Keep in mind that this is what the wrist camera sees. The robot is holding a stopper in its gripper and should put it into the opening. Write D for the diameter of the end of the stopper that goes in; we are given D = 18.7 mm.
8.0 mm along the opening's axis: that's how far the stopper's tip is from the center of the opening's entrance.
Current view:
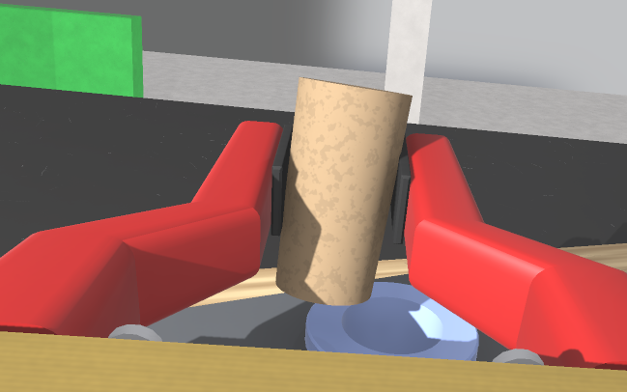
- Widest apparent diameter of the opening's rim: 102 px
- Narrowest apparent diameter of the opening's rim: 56 px
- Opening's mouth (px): (392, 323)

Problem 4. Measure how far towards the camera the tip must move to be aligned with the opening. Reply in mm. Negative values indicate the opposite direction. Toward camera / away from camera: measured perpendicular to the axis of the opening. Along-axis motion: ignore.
-3.0

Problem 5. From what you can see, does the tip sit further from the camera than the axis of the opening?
No
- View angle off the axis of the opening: 58 deg

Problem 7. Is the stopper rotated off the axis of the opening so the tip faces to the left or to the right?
Left

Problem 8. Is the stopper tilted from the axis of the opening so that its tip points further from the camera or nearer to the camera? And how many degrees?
Nearer, 11 deg

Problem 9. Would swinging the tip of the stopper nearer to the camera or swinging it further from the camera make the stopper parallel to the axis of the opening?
Further
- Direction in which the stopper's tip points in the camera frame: [-0.16, 0.98, 0.12]
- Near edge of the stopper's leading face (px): (319, 303)
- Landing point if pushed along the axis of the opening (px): (320, 326)
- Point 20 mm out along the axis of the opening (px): (402, 225)
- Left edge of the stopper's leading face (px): (276, 279)
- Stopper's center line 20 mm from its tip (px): (341, 178)
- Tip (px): (323, 287)
